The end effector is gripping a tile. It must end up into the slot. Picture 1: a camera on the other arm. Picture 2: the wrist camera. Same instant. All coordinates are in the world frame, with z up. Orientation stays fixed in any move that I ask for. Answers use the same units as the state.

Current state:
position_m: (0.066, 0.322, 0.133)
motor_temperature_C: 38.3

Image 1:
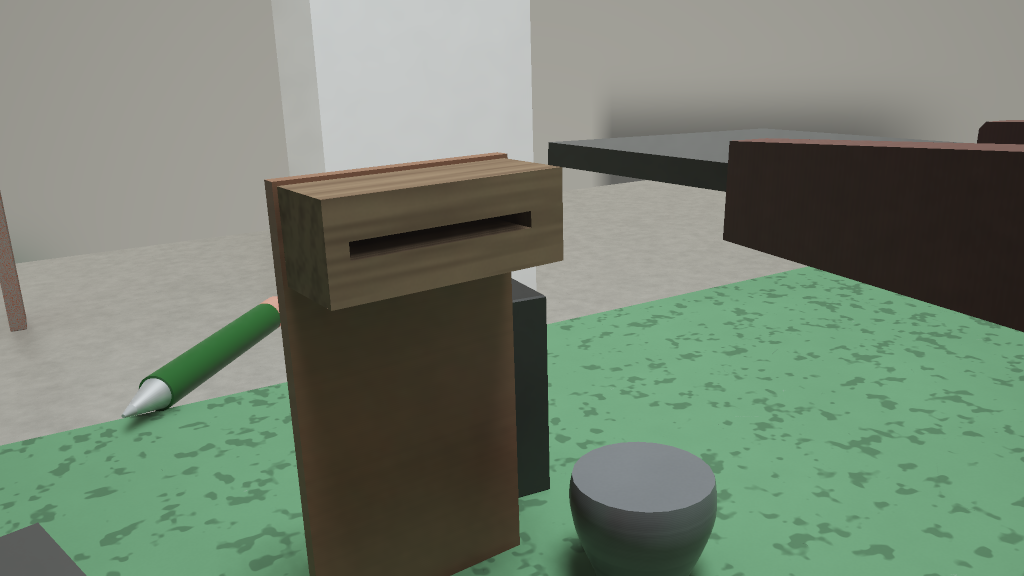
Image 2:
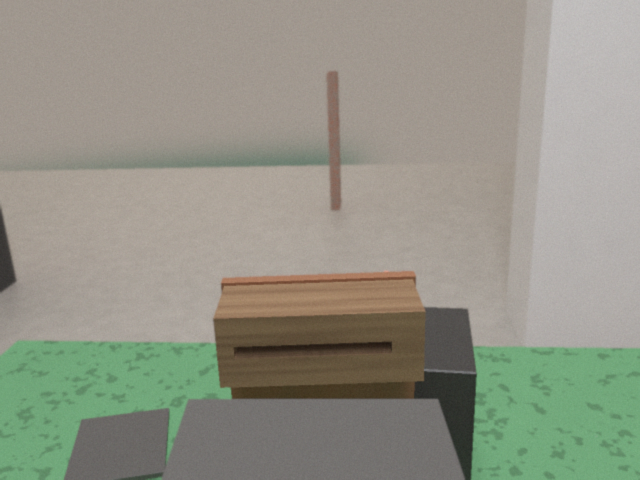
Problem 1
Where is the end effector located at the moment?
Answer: (0.066, 0.322, 0.133)
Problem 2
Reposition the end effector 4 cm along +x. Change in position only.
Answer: (0.040, 0.000, 0.000)
